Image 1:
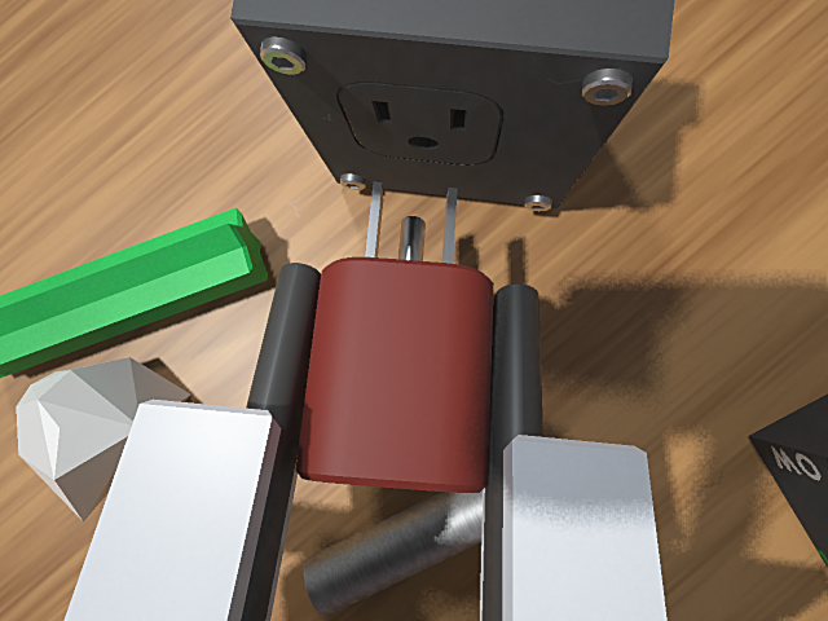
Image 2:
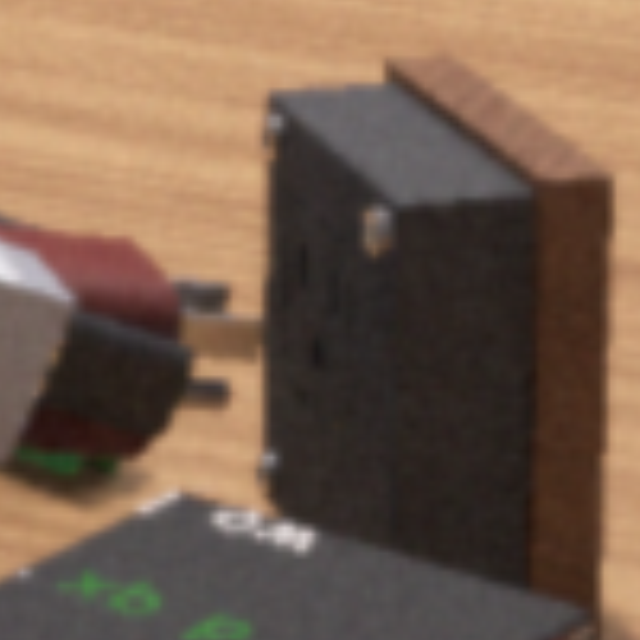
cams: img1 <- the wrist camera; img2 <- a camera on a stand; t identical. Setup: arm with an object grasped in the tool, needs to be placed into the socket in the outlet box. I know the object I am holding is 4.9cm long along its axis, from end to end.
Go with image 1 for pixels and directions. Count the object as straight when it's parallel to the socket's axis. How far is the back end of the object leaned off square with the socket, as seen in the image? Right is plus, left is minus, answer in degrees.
3.1°
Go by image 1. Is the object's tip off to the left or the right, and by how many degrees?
The left, 3.1°
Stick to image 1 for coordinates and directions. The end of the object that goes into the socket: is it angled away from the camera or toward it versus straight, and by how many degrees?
Away from the camera, 11.8°
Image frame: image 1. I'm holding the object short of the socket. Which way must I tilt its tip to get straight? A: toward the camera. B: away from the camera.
A
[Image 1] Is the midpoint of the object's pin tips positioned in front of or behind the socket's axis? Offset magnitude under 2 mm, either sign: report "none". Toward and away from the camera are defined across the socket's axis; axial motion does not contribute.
behind
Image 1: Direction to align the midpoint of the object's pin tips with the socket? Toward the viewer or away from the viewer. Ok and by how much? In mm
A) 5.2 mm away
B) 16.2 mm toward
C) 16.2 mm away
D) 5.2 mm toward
D
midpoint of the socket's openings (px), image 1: [422, 130]
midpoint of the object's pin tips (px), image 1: [414, 206]
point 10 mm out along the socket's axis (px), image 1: [414, 185]
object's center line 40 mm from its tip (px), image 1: [396, 428]
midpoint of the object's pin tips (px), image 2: [235, 356]
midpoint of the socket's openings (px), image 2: [317, 314]
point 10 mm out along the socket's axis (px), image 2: [251, 320]
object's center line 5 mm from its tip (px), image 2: [204, 354]
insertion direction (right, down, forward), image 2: [0.96, -0.03, 0.27]
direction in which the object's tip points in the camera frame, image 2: [0.92, 0.15, 0.36]
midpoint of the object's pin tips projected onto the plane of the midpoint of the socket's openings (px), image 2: [316, 349]
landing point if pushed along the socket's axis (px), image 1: [423, 142]
